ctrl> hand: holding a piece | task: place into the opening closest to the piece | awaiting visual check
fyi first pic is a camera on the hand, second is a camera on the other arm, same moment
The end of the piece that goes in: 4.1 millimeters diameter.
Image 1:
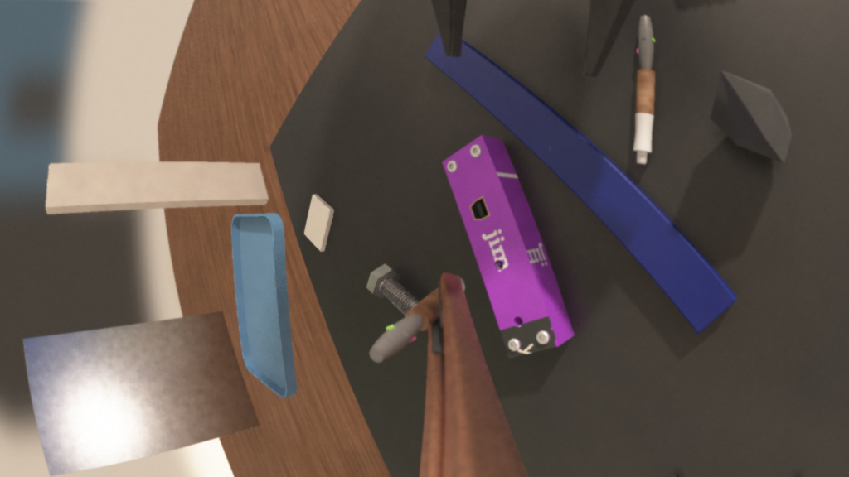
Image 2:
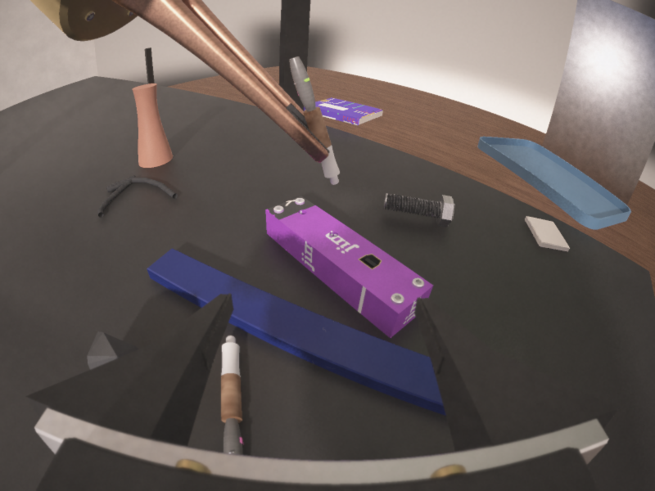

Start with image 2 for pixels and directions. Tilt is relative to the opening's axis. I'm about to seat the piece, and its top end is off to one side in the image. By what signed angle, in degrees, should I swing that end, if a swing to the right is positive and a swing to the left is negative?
20.1°

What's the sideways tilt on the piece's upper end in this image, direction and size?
Left, 20.1°

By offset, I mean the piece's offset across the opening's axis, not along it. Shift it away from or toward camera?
Toward

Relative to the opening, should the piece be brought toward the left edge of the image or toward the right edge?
It should be brought toward the right edge.

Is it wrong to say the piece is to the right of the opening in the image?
Yes

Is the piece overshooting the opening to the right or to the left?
left
